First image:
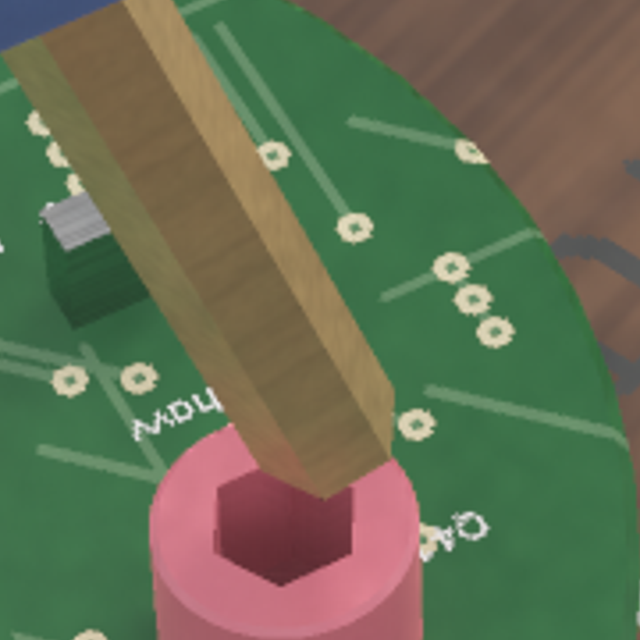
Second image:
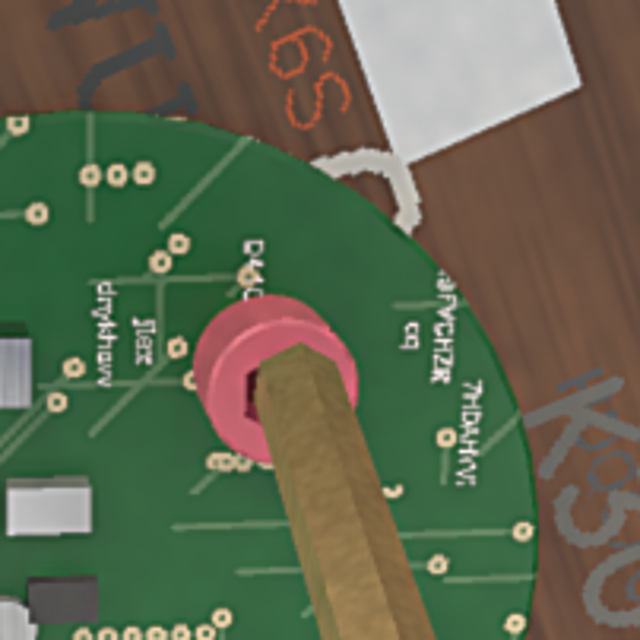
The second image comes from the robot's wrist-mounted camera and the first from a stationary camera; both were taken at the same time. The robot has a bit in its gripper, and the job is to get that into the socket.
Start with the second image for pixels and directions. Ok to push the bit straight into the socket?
Not yet. Tilt the bit's back end 16° toward the top of the picture, pivoting on its tip. Turn it 2° counterclockwise, as seen from its back end. Shift the bit 2.9 mm toward the bottom of the picture. Then slide it straight in.
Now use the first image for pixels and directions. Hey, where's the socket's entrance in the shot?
[283, 520]
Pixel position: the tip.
[330, 434]
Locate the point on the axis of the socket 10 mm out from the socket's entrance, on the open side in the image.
[277, 406]
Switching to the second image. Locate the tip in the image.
[294, 378]
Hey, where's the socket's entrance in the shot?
[283, 394]
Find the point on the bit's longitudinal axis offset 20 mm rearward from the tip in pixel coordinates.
[334, 505]
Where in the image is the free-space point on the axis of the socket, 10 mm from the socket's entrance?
[303, 424]
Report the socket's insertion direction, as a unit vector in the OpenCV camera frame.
[0.00, -0.38, 0.93]
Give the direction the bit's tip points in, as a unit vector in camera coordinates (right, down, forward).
[-0.01, -0.61, 0.79]
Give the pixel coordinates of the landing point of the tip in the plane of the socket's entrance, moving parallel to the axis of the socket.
[283, 363]
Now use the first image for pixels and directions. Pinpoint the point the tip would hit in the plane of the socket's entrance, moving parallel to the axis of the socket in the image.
[333, 495]
